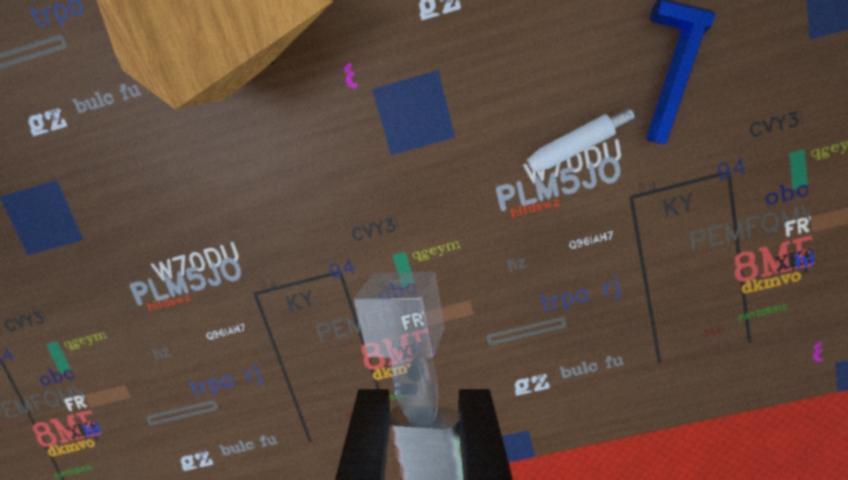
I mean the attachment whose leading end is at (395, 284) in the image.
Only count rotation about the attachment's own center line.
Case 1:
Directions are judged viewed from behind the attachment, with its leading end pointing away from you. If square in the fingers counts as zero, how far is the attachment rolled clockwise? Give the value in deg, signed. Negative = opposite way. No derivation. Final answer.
-15
